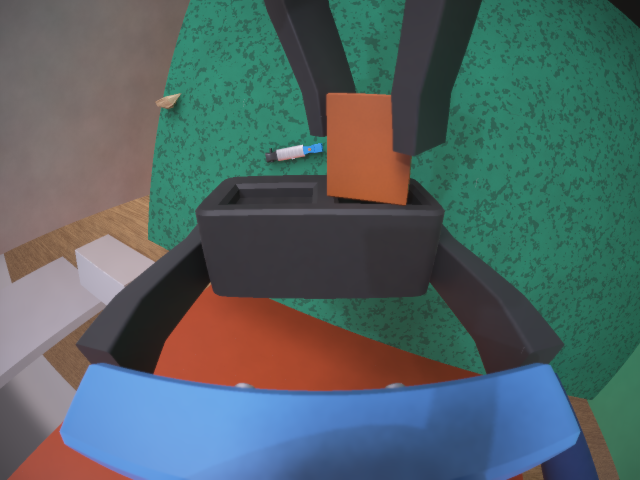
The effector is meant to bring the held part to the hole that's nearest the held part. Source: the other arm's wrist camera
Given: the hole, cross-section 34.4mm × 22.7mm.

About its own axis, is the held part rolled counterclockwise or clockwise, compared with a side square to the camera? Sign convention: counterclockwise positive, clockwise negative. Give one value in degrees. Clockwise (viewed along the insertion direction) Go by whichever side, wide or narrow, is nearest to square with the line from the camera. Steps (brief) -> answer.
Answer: Across its leading end, its midline runs from (335, 189) to (405, 198)
Square to the camera, that would run from (334, 191) to (405, 196)
So it's rolled about 9° clockwise
=> -9
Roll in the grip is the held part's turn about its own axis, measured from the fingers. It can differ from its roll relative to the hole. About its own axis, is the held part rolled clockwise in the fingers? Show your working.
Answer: Across its leading end, its midline runs from (335, 189) to (405, 198)
Square in the fingers, that would run from (344, 185) to (399, 203)
So it's rolled about 31° counterclockwise
=> no
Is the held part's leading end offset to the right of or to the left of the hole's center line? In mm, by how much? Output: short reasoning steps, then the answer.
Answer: Leading end at (369, 193), hole at (378, 192)
Gap along the axis ≈ 0.3 mm
Pushed straight in, it lands at (369, 194)
Its miss has a component of 8.5 px left
Scale that way ≈ 2.41 px/mm
Offset = 8.5 / 2.41 = 3.5 mm
=> 3.5 mm left
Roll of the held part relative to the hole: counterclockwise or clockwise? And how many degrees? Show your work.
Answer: Across its leading end, its midline runs from (335, 189) to (405, 198)
Matched to the hole, that would run from (333, 193) to (404, 194)
So it's rolled about 19° clockwise
=> 19 degrees clockwise
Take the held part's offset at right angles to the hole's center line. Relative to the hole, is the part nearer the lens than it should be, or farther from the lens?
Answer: Nearer
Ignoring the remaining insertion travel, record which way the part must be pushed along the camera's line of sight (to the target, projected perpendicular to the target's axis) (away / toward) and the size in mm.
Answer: Away, 3.4 mm
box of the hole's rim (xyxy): [336, 183, 425, 203]
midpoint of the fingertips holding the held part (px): (373, 136)
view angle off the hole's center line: 71 degrees
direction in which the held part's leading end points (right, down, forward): [0.01, 0.88, 0.48]
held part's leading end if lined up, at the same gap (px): (378, 191)
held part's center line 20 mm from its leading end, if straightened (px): (372, 145)
